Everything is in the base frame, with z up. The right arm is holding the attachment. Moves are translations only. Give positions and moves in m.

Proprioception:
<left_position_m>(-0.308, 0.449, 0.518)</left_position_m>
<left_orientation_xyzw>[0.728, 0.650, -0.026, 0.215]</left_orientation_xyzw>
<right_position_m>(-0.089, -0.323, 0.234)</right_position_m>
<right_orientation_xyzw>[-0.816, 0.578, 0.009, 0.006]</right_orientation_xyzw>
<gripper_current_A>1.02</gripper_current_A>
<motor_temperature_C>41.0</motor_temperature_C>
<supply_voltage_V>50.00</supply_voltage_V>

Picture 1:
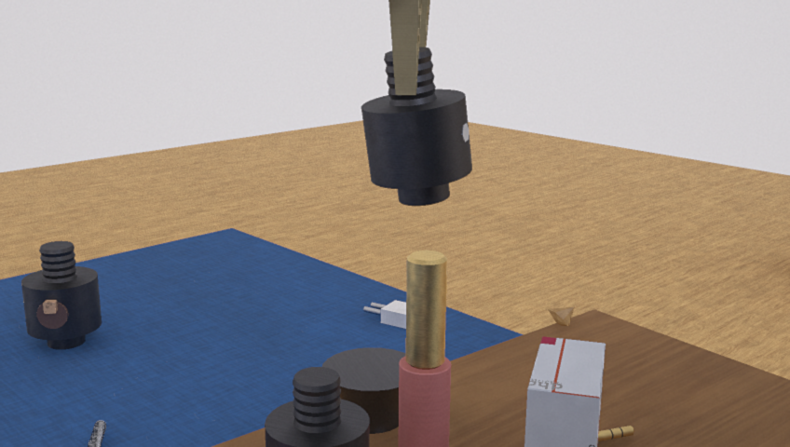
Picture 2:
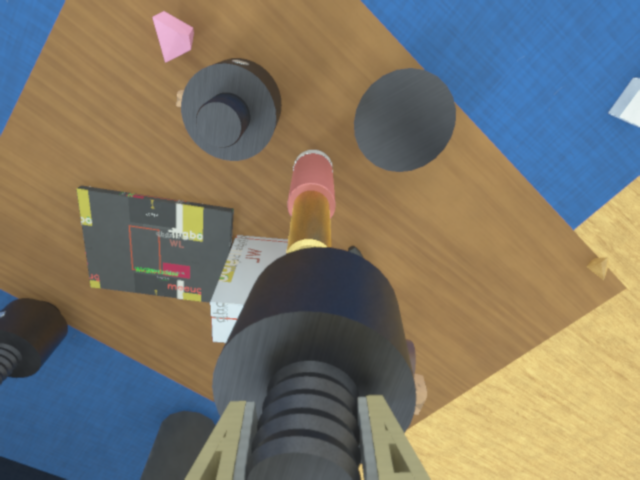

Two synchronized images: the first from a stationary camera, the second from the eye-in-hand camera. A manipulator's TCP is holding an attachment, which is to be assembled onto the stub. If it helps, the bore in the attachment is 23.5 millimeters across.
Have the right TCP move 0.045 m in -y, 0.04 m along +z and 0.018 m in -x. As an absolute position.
(-0.107, -0.368, 0.274)
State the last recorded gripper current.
1.02 A
